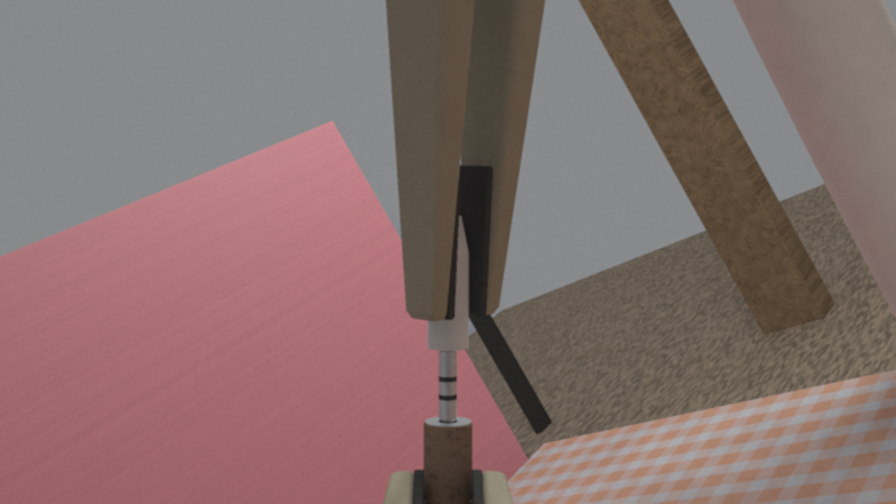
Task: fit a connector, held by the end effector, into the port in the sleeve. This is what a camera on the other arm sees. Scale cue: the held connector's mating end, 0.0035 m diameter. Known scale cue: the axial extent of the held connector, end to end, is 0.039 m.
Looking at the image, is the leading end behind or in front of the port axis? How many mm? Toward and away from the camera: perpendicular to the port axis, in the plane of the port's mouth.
In front, 3.1 mm
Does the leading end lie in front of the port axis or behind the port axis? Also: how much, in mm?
In front, 3.1 mm
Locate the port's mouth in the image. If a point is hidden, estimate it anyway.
[447, 421]
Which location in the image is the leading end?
[447, 420]
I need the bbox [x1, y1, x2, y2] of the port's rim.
[438, 419, 457, 423]
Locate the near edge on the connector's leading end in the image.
[447, 422]
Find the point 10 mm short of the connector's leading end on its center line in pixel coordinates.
[447, 368]
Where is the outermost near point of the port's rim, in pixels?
[448, 423]
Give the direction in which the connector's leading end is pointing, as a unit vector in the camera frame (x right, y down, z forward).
[0.00, 1.00, 0.03]
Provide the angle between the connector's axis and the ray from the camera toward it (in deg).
77 deg
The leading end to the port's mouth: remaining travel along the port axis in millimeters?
0.8 mm
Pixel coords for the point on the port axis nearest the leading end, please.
[447, 417]
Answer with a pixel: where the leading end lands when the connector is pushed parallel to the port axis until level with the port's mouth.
[447, 425]
